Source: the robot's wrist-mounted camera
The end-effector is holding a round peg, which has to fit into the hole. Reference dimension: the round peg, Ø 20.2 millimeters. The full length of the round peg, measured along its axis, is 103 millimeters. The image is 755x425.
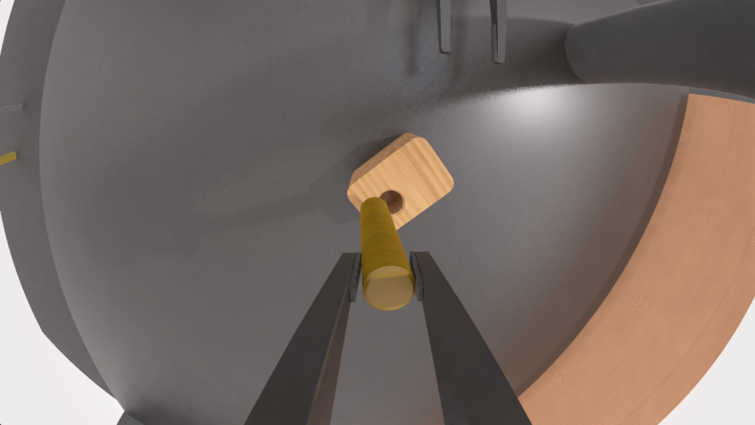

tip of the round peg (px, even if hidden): (374, 210)
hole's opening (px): (390, 203)
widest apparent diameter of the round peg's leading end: 24 px
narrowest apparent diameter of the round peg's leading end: 23 px
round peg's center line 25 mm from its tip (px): (376, 221)

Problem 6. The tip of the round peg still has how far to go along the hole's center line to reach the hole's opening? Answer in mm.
Hard to tell at this size: roughly 11 to 33 mm. A closer look would settle it.
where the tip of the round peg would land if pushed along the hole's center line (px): (373, 200)

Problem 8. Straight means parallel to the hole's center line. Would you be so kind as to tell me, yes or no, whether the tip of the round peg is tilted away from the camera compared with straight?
Yes

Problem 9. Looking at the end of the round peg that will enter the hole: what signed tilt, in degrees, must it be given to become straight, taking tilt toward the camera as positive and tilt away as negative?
2°

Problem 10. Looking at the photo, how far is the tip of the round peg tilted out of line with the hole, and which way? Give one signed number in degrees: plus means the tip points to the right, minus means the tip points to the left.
-3°

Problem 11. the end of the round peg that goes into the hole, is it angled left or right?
left

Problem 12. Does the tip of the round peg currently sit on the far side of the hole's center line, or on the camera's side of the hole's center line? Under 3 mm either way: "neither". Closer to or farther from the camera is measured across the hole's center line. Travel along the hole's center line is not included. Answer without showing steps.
camera's side

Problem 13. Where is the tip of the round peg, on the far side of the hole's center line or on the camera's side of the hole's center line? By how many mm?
4.3 mm to the camera's side
